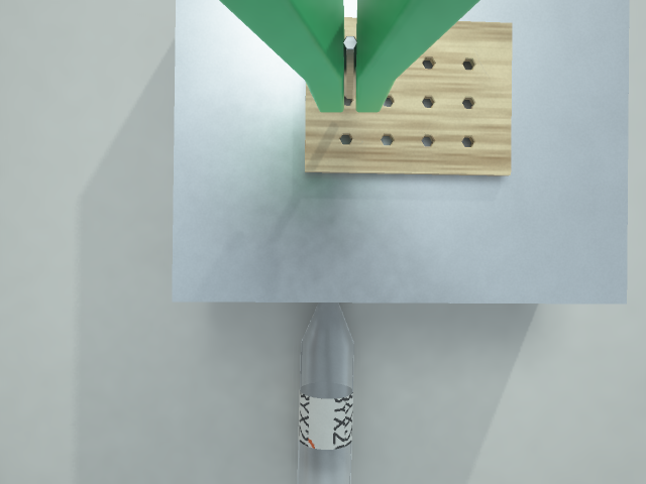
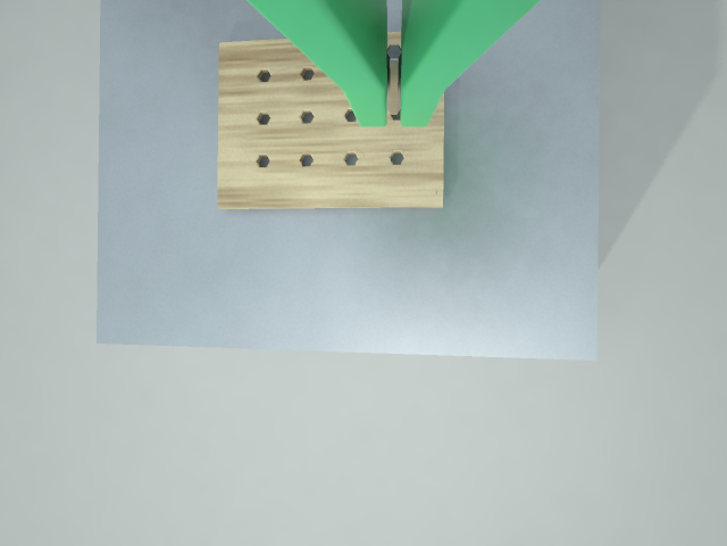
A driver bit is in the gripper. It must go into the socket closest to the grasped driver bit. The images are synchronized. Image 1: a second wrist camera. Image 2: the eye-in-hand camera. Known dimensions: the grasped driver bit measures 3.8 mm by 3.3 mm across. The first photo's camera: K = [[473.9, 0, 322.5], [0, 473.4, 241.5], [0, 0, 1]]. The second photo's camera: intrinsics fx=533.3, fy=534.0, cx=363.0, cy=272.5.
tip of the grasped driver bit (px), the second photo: (393, 109)
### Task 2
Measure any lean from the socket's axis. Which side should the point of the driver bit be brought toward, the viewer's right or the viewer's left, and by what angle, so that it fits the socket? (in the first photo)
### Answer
The viewer's left, 6°
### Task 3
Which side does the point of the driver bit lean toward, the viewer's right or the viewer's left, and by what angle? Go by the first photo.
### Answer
The viewer's right, 6°
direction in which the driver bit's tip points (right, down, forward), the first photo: [0.05, 0.00, 1.00]
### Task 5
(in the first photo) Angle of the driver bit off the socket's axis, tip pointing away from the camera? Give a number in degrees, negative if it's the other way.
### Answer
2
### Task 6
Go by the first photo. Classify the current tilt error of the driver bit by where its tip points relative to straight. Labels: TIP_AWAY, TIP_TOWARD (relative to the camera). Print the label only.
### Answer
TIP_AWAY
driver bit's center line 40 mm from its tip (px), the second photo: (394, 53)
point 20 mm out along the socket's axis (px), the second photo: (390, 90)
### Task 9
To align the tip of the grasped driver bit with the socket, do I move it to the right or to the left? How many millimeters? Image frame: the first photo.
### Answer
0 mm
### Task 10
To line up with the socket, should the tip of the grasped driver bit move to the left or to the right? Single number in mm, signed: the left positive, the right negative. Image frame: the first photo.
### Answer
0
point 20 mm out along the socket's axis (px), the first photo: (353, 79)
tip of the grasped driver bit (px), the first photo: (349, 94)
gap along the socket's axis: 5 mm
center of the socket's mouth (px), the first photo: (346, 99)
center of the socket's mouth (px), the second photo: (397, 113)
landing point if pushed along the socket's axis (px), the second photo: (395, 114)
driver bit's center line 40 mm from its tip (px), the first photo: (350, 43)
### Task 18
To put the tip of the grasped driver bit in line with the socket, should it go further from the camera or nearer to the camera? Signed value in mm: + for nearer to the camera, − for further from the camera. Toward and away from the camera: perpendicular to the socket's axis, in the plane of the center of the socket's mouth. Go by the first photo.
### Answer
0
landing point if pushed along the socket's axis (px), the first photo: (348, 98)
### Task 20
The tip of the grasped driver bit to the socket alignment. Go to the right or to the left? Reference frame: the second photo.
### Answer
right
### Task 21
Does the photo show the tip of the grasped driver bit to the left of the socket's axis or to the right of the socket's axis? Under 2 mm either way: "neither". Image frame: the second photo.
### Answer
neither
